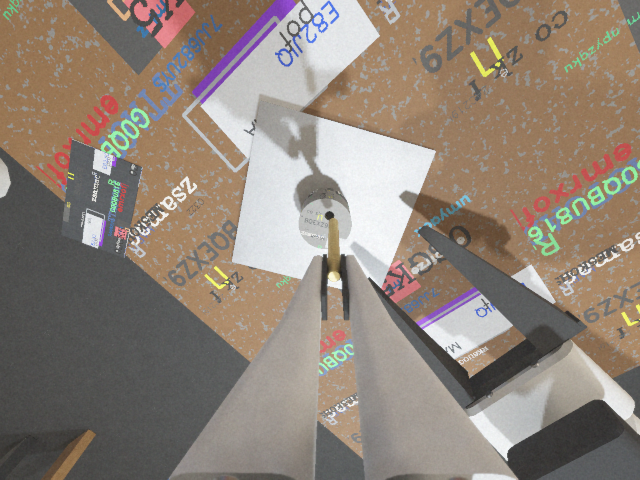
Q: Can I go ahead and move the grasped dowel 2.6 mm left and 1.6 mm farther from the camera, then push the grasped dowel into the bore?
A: Yes. It's already straight, so go ahead.
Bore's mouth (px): [329, 215]
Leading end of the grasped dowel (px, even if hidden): [333, 222]
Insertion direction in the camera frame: [0.03, -0.38, 0.92]
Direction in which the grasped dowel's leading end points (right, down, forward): [0.03, -0.38, 0.92]
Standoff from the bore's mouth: 18.8 mm
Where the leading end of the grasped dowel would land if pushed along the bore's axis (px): [333, 213]
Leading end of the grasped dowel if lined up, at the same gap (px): [329, 224]
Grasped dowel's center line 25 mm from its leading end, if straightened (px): [333, 236]
